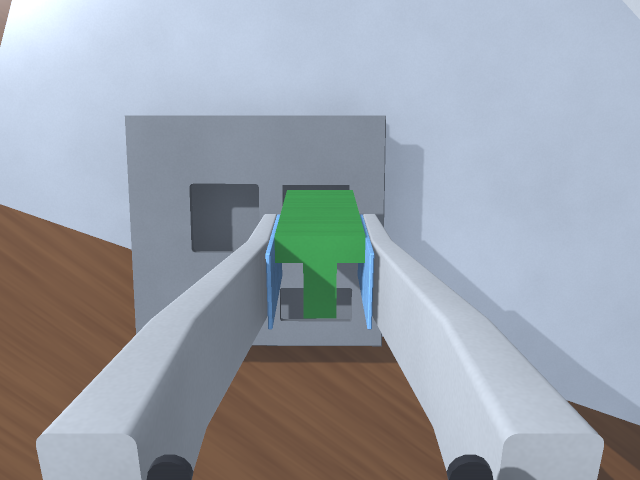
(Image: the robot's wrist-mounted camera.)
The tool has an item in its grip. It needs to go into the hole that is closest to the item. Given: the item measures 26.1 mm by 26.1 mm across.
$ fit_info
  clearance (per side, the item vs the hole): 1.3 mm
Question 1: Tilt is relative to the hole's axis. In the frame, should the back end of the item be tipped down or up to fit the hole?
up
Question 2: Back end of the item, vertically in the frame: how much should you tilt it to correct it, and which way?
9.9°, up
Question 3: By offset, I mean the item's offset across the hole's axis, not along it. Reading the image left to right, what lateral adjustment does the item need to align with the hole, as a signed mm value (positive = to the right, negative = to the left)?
-2 mm
